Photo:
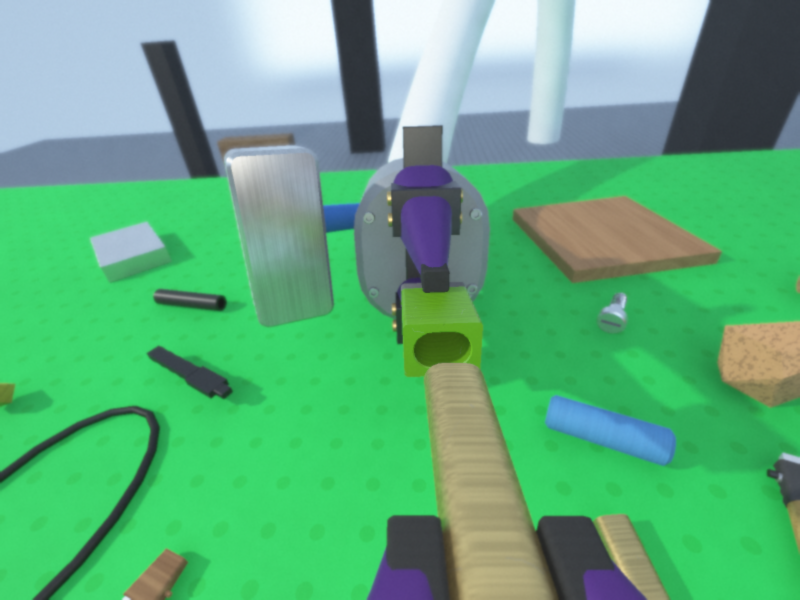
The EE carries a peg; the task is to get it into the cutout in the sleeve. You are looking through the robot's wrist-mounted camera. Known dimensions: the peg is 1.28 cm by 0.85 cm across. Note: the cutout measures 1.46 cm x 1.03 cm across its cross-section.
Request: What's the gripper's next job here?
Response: Roll the peg 3 deg anticlockwise, as seen from its rear end. Move the peg 1.0 mm to the left and 2.1 mm away from the viewer. Then guide it straight in.
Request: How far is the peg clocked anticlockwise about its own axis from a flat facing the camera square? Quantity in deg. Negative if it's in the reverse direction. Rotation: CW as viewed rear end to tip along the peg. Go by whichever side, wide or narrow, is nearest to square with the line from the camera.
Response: -14
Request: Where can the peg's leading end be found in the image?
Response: (453, 379)
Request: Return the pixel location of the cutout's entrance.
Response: (442, 350)
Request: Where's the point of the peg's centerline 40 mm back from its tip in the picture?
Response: (496, 576)
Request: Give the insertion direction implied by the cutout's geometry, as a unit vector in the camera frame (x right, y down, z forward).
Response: [-0.01, -0.40, 0.91]
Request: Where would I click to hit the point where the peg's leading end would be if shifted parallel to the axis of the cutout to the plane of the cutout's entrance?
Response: (444, 342)
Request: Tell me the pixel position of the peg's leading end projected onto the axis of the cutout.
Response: (450, 388)
